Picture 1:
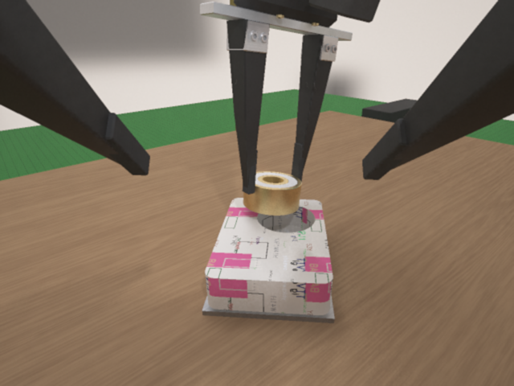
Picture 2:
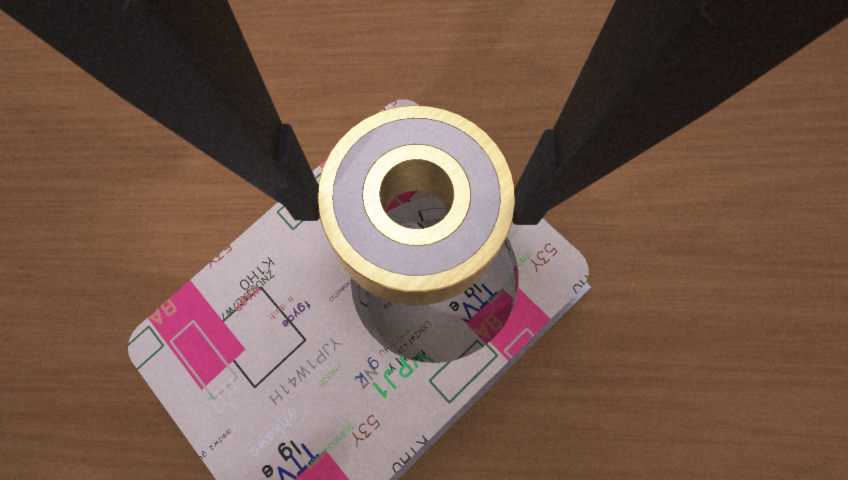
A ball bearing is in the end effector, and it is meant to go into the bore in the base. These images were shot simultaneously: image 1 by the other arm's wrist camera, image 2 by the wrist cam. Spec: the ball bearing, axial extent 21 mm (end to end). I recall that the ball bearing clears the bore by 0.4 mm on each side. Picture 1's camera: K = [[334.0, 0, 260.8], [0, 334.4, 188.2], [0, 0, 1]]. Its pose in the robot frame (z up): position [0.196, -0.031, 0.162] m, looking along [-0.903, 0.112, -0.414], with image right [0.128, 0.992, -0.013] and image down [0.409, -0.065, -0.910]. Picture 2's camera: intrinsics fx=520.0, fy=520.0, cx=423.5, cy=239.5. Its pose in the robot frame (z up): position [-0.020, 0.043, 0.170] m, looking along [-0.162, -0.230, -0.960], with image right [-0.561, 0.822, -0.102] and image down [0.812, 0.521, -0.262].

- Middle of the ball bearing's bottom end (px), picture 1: [270, 203]
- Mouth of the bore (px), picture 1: [286, 217]
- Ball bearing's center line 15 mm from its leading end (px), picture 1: [272, 186]
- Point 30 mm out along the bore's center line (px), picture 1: [286, 183]
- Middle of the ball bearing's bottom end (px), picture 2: [416, 220]
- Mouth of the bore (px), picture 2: [433, 276]
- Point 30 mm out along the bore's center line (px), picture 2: [421, 250]
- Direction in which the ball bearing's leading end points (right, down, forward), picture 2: [-0.02, 0.27, 0.96]
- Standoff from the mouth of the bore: 8.5 mm
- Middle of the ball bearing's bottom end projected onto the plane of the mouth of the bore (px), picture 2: [419, 229]
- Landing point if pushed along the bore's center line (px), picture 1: [270, 212]
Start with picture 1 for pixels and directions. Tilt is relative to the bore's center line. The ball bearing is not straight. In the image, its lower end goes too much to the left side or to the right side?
left
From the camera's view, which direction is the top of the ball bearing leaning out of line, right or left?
Right
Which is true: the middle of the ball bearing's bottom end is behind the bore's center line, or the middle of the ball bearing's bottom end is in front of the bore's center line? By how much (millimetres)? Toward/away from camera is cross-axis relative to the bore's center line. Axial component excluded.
7.1 mm behind
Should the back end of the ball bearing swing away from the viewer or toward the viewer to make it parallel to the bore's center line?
Toward
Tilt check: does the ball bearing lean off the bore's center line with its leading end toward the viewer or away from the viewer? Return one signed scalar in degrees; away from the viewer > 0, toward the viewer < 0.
-5
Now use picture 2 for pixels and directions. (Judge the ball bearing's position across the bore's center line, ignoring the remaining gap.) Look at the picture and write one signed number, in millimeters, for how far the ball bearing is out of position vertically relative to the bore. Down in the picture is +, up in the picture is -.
-13.7 mm
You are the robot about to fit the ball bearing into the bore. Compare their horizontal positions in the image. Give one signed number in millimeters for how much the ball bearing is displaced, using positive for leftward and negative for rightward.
+3.8 mm
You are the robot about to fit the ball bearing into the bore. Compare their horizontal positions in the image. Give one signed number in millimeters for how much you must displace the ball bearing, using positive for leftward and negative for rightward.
-3.8 mm
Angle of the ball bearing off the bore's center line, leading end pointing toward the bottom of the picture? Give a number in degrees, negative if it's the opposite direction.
0
